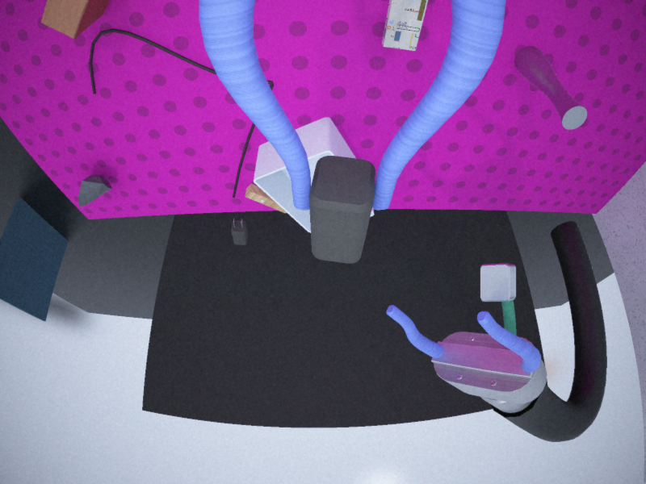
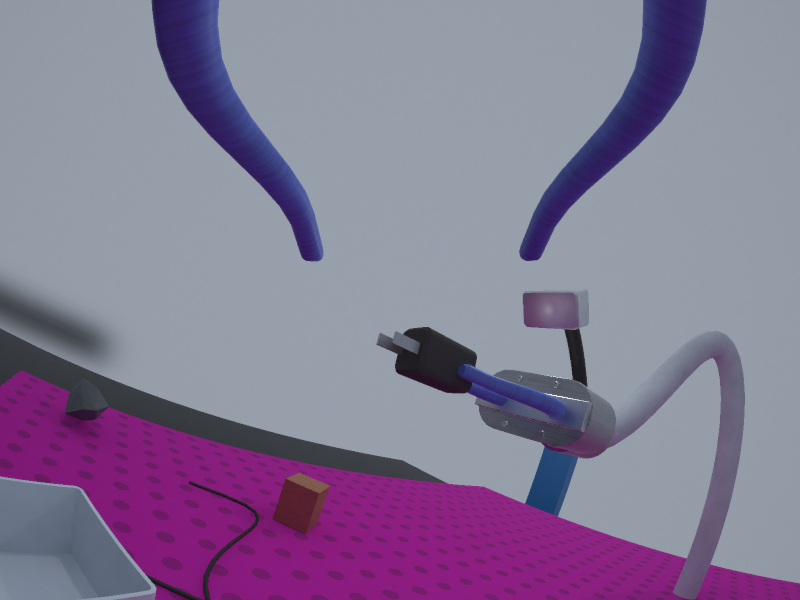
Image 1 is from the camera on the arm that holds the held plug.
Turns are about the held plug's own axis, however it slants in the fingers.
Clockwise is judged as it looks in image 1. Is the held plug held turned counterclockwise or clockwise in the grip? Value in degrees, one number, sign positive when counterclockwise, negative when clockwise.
-9
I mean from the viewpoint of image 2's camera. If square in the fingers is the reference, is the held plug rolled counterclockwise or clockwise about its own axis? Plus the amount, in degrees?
9° counterclockwise
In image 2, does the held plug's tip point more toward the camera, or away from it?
toward
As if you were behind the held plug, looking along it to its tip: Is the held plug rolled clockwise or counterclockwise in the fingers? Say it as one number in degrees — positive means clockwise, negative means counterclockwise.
9
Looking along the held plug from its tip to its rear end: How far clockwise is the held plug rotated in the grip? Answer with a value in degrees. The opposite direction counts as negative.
-9
